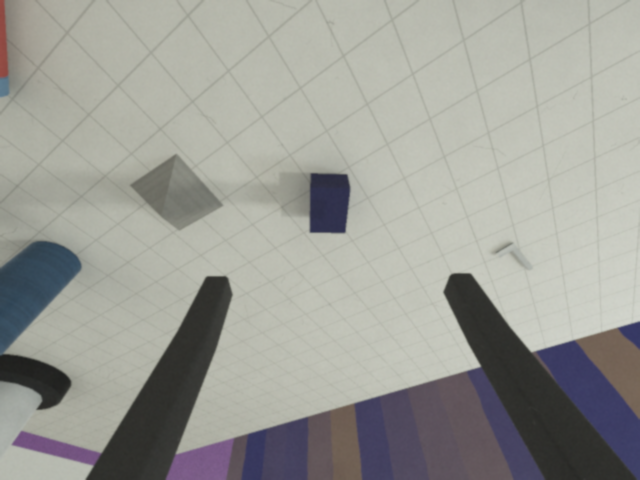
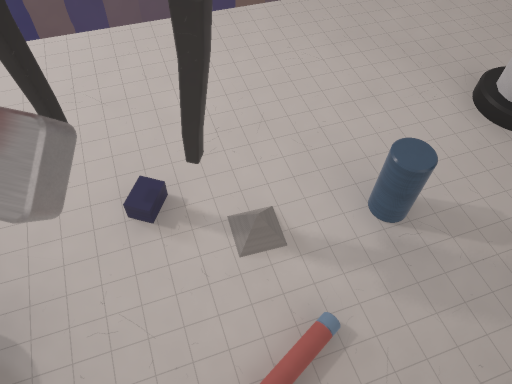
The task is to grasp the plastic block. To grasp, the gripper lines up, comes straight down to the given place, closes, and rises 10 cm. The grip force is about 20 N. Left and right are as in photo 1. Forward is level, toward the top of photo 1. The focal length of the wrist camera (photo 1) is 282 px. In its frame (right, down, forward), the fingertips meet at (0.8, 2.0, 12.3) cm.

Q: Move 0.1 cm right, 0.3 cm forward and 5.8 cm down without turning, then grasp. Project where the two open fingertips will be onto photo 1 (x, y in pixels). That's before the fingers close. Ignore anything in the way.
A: (253, 209) and (412, 208)

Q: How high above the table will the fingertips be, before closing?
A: 2.2 cm

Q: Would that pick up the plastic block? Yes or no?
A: No

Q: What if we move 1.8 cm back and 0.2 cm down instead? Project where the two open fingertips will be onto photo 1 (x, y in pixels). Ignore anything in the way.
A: (238, 310) and (434, 307)

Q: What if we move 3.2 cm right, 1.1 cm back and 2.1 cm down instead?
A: (306, 269) and (486, 267)

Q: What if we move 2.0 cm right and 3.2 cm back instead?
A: (282, 330) and (466, 327)

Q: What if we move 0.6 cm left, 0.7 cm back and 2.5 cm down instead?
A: (232, 260) and (412, 258)

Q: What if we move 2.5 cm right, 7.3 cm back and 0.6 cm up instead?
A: (296, 381) and (458, 379)

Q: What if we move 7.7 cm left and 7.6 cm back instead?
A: (124, 376) and (283, 373)

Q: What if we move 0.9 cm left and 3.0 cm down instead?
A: (227, 243) and (408, 242)

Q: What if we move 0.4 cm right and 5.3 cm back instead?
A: (256, 353) and (426, 350)
